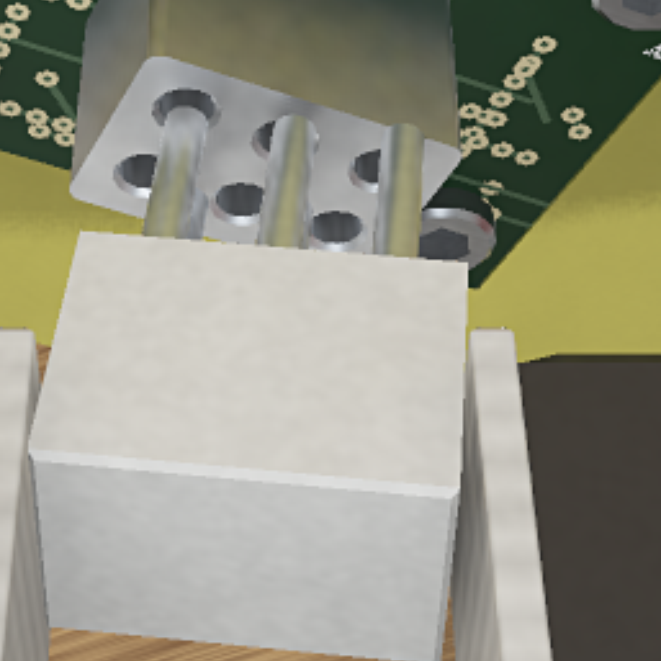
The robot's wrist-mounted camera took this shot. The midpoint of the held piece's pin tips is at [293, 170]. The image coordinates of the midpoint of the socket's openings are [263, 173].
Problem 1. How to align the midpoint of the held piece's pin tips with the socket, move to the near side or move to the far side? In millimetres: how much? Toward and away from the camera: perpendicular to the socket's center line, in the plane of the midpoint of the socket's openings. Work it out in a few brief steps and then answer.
Tip at [293, 170], socket at [263, 173]
Gap along the axis ≈ 1.1 mm
Pushed straight in, it lands at [293, 153]
Its miss has a component of 20.4 px to the near side
Scale that way ≈ 13.59 px/mm
Offset = 20.4 / 13.59 = 1.5 mm
Answer: 1.5 mm to the far side

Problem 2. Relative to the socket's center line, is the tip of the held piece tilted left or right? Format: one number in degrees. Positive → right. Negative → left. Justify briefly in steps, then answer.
Tip at [293, 170]
20 mm back along its center line: [247, 513]
If it were straight, that would be at [293, 547]
The difference has a component of 46.2 px left
At about 24.92 px/mm, that's 46.2 / 24.92 = 1.9 mm
Its back end leans asin(1.9 / 20) = 5° that way, so its tip points right
Answer: 5

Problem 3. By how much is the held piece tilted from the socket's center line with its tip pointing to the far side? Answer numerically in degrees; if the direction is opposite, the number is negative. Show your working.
If it were straight, the held piece would be seen about 50° from end-on
It's seen about 43° from end-on
Its back end leans 50 - 43 = 7° to the near side, so its tip points to the far side
Answer: 7

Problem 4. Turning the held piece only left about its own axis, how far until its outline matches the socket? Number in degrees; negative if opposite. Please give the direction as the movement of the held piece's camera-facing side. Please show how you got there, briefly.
Across its tip, its midline runs from [172, 161] to [415, 180]
Matched to the socket, that would run from [182, 125] to [402, 215]
So it's rolled about 24° left
Answer: -24
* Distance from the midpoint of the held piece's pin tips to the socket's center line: 2.1 mm
